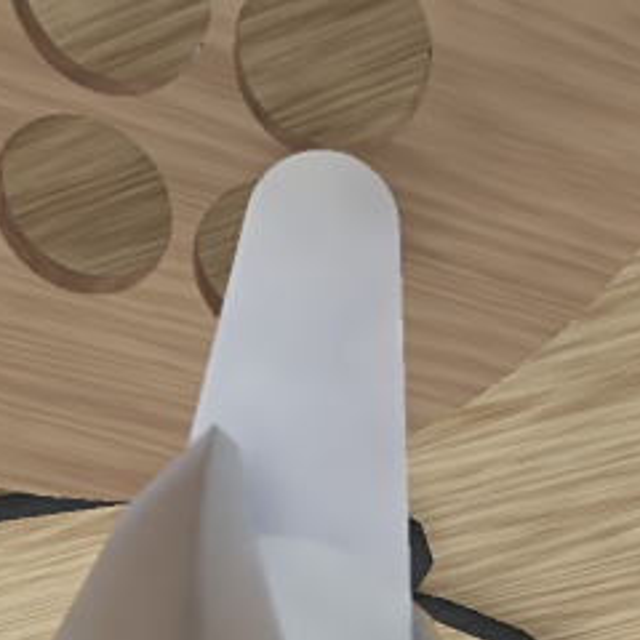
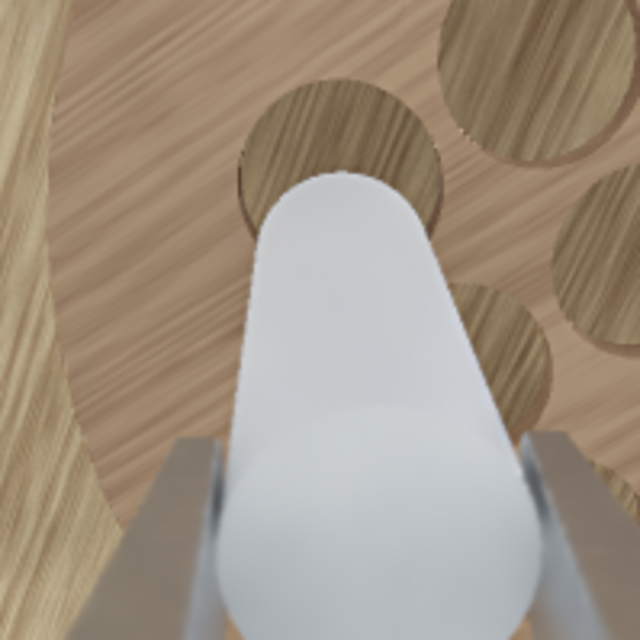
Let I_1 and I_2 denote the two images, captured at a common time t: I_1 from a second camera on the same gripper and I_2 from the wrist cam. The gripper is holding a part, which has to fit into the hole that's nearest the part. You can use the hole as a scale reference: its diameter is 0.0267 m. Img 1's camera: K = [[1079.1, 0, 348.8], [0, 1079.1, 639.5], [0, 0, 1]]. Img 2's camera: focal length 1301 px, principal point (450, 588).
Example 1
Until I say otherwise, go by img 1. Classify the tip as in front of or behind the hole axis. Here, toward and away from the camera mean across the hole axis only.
in front
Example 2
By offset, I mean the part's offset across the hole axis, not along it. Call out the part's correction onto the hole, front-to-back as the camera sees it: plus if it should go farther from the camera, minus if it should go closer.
+7 mm
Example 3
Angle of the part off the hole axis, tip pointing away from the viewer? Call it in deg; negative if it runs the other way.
0
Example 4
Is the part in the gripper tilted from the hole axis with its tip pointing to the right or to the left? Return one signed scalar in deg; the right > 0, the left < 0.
+1
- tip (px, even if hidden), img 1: (322, 227)
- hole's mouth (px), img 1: (279, 266)
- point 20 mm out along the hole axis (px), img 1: (270, 326)
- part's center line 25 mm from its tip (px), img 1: (314, 301)
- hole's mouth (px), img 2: (341, 188)
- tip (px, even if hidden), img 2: (343, 260)
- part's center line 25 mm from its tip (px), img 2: (349, 309)
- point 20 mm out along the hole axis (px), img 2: (344, 219)
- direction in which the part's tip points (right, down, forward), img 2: [-0.10, -0.45, 0.89]
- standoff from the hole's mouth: 0 mm
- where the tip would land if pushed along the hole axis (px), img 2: (343, 259)
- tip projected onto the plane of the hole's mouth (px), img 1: (322, 226)
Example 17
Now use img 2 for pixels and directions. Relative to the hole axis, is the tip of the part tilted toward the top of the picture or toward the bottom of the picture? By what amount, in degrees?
0°
